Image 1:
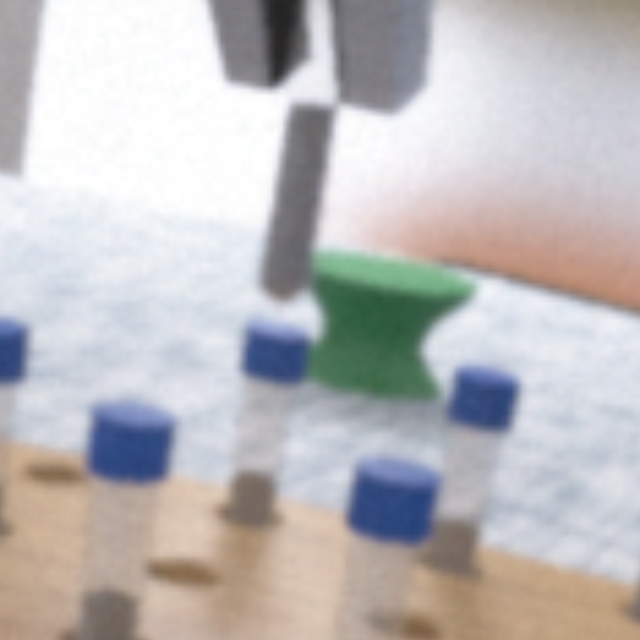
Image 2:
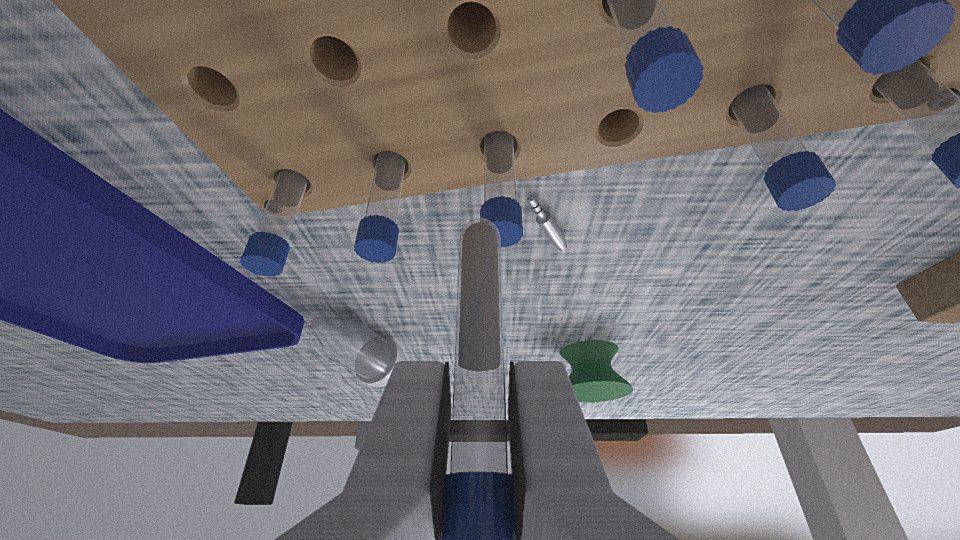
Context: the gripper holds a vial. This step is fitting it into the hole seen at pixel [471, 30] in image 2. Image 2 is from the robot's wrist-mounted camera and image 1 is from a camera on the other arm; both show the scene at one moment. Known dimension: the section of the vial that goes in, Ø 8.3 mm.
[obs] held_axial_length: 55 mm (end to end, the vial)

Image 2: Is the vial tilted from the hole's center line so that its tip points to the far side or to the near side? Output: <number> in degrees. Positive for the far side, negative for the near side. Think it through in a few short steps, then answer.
If it were straight, the vial would be seen about 50° from end-on
It's seen about 50° from end-on
Its back end leans 50 - 50 = 0°
So: 0

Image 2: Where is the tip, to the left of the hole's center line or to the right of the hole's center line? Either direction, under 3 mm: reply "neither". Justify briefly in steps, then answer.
Tip at [479, 223], hole at [471, 30]
Gap along the axis ≈ 36.4 mm
Pushed straight in, it lands at [480, 113]
Its miss has a component of 10.1 px right
Scale that way ≈ 4.25 px/mm
Offset = 10.1 / 4.25 = 2.4 mm
So: neither

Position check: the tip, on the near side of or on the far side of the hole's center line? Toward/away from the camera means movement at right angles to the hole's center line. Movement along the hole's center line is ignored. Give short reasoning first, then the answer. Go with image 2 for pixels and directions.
Image 2: tip at [479, 223], hole at [471, 30]
Image 1: tip at [279, 306], hole at [184, 572]
Let g be the gap along the axis, d the offset away from image 2's camera, and s the offset to the right in image 2
s ≈ 2.4 mm
In image 2 it looks 34.3 mm out along the axis: 0.44 g + 0.9 d - 0.02 s = 34.3
In image 1 it looks 40.6 mm out along the axis: 0.94 g + 0.29 d + 0.16 s = 40.6
Solving: g = 36.5 mm, d = 20.3 mm
So: far side

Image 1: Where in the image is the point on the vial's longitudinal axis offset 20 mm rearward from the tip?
[301, 173]

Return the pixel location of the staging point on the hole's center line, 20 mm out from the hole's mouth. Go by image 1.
[204, 437]

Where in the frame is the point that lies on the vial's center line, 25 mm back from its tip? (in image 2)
[479, 334]

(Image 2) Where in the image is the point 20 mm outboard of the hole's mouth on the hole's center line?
[470, 85]

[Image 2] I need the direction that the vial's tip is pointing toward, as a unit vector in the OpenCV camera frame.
[0.00, -0.84, 0.55]

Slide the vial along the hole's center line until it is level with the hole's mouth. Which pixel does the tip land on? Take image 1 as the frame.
[242, 538]
